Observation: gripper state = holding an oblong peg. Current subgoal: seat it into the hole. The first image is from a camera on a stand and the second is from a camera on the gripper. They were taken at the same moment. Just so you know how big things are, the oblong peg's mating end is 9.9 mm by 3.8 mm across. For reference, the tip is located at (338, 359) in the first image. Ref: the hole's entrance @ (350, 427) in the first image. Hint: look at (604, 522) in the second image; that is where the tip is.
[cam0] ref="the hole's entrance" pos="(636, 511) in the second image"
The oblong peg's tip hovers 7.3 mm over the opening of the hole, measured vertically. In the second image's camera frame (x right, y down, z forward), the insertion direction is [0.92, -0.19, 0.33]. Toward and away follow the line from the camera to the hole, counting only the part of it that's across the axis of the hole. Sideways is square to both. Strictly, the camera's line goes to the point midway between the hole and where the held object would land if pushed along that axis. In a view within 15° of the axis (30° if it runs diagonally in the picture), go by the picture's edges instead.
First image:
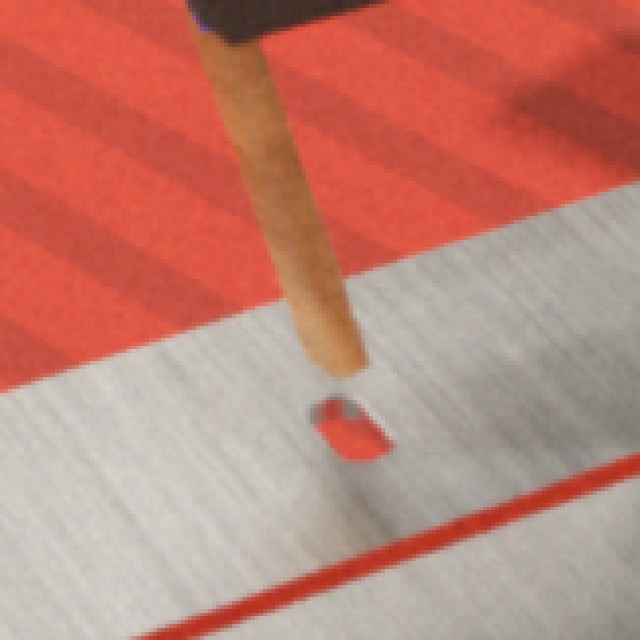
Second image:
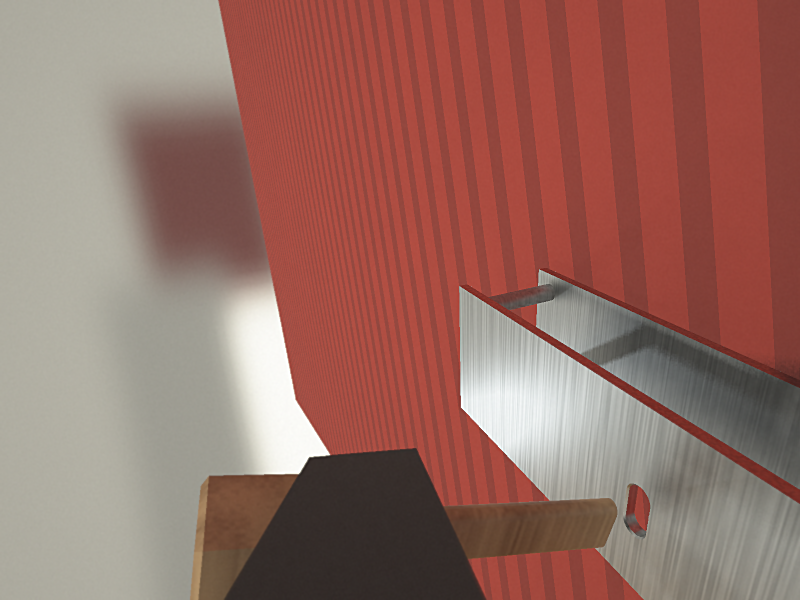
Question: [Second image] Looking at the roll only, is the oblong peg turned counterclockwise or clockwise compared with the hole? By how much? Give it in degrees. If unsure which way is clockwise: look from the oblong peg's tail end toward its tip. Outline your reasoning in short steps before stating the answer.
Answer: Across its tip, its midline runs from (597, 514) to (611, 530)
Matched to the hole, that would run from (597, 515) to (611, 530)
So it's rolled about 2° clockwise
So: 2° clockwise
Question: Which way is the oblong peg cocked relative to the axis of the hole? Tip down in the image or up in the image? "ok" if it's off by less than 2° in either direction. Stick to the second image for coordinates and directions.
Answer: Down
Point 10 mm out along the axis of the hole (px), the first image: (339, 335)
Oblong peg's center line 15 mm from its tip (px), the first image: (286, 209)
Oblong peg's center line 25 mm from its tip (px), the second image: (481, 531)
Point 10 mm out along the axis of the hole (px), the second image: (593, 530)
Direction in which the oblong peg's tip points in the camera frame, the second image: [0.94, 0.08, 0.32]
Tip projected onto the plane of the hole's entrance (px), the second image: (635, 509)
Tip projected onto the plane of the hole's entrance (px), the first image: (346, 426)
